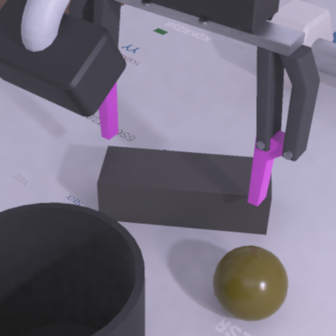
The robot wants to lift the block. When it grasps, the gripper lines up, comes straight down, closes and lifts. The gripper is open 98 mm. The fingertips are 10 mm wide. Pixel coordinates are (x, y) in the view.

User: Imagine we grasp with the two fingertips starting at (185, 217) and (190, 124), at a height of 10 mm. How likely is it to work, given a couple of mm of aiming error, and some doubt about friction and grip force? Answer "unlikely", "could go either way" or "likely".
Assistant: could go either way
